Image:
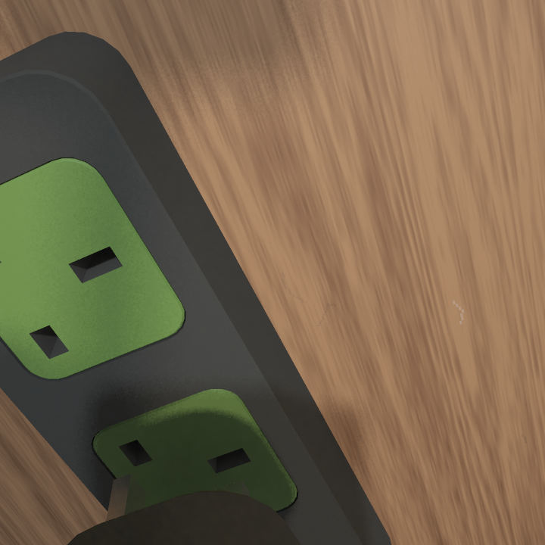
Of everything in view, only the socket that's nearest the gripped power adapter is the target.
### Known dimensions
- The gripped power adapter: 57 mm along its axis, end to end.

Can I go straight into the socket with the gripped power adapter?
Yes. It's lined up and straight, so guide it straight in.
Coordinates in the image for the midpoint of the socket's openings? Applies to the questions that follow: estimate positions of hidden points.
(198, 471)
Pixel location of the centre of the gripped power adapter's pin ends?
(196, 501)
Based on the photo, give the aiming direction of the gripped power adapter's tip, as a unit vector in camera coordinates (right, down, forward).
[-0.05, -0.54, 0.84]
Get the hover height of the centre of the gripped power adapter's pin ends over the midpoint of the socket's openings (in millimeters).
8.2 mm
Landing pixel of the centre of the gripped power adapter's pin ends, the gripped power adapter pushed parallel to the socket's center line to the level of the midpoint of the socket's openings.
(198, 471)
